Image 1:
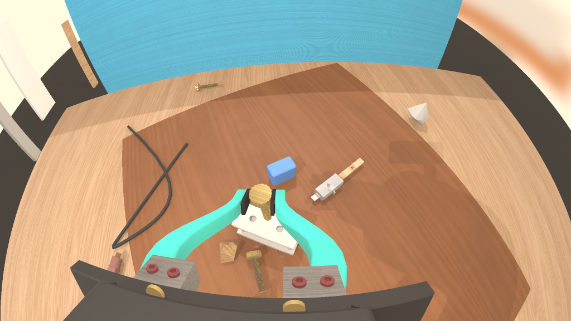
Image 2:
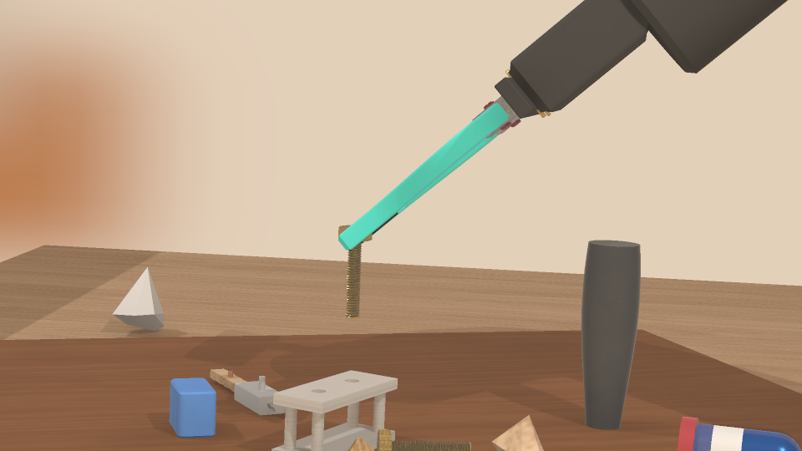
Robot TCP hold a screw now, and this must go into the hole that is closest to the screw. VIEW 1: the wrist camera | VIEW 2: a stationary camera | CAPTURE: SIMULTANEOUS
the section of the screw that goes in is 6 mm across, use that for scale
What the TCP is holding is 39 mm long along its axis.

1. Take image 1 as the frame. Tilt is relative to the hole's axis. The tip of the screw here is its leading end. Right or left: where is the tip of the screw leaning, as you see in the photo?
right

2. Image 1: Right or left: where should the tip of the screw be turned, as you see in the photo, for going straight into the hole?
left

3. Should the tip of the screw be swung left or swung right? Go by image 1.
It should be swung left.

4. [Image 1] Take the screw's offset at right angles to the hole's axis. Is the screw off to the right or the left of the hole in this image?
The left

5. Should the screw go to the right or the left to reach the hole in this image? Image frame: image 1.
The right

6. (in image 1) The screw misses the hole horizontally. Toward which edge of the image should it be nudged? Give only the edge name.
right
